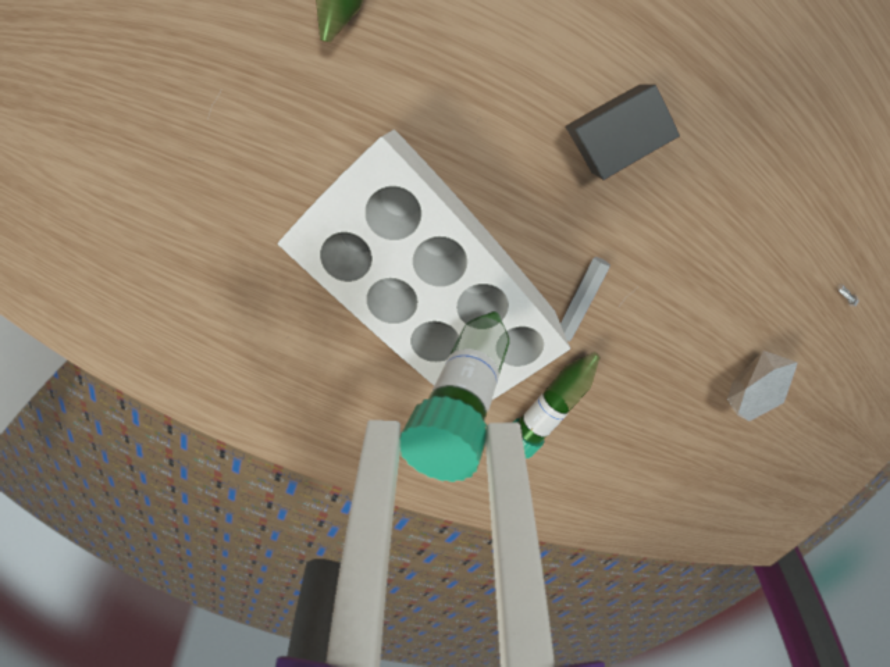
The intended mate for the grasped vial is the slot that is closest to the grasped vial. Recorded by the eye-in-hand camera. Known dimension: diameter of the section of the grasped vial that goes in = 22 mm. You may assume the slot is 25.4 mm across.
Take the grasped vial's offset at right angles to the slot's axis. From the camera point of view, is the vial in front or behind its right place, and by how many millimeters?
Behind, 4.5 mm
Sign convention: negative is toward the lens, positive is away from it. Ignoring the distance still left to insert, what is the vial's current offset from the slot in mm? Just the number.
4.5
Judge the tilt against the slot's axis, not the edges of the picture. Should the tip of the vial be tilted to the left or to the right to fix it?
The tip should be tilted to the left.
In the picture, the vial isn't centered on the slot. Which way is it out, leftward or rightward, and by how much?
Rightward, 4.9 mm
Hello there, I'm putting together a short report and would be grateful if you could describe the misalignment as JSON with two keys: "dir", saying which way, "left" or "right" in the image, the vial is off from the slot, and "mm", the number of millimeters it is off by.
{"dir": "right", "mm": 4.9}
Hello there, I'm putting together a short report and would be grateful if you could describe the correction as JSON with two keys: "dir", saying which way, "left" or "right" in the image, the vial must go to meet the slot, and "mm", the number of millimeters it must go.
{"dir": "left", "mm": 4.9}
